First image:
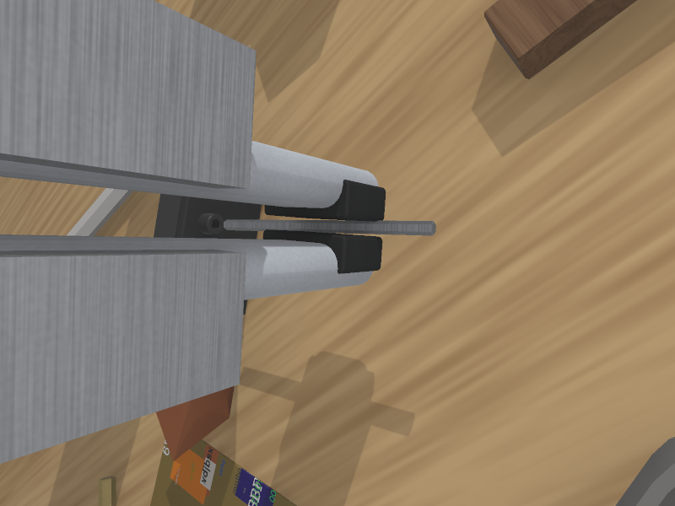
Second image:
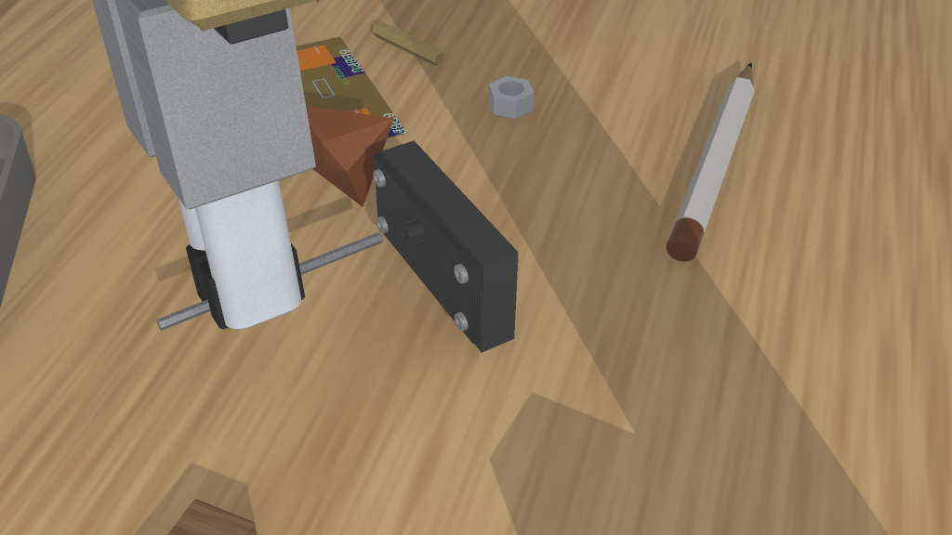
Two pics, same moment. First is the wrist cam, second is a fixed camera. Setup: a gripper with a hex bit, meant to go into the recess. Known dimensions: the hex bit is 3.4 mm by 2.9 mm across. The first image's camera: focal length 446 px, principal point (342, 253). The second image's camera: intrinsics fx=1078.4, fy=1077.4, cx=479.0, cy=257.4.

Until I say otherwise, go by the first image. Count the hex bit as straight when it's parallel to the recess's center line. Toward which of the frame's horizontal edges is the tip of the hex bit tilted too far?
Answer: Toward the bottom edge
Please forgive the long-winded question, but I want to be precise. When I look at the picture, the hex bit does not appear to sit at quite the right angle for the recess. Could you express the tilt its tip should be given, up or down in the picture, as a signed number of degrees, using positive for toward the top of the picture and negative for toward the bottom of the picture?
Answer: +2°
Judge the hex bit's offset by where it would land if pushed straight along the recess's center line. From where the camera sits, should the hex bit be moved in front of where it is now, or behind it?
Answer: behind
